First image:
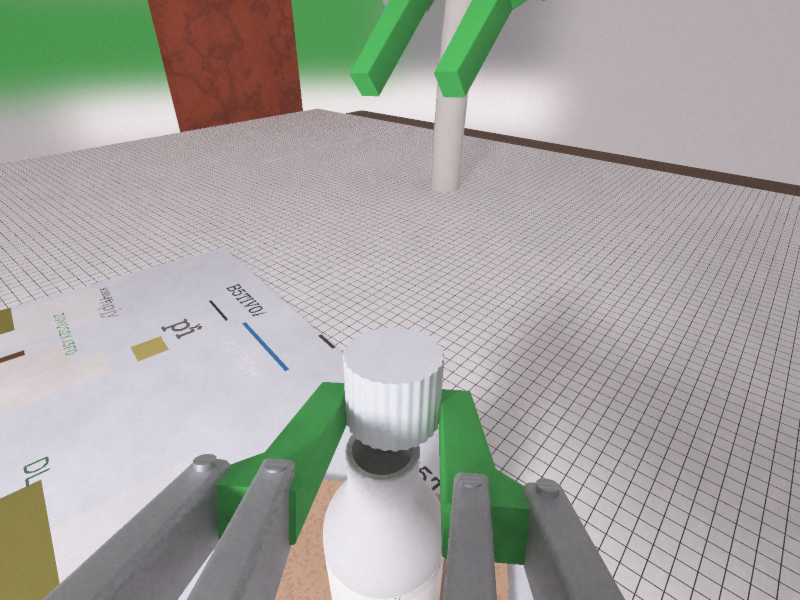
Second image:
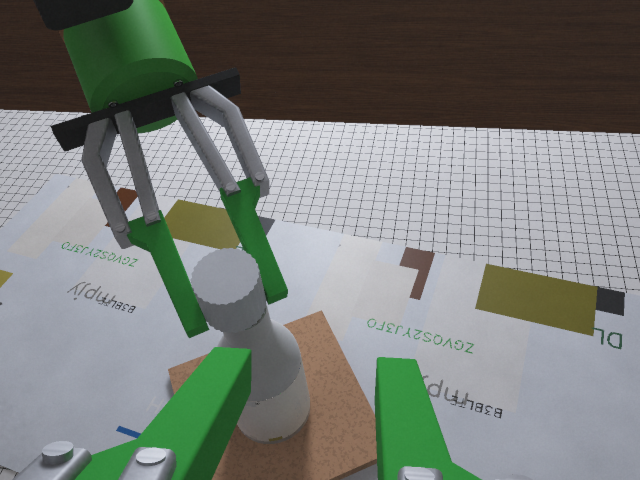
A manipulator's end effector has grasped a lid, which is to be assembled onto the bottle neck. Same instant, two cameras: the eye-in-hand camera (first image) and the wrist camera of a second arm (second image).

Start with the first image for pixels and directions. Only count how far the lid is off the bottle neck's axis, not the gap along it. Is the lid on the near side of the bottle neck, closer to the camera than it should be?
No

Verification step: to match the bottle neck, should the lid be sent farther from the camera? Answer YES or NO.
NO

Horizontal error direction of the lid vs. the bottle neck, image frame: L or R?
R

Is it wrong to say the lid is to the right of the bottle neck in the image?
No

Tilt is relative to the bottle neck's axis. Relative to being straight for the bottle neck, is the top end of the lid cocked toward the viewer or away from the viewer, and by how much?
Away from the viewer, 5.4°

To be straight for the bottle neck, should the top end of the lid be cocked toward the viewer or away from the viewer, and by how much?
Toward the viewer, 5.4°
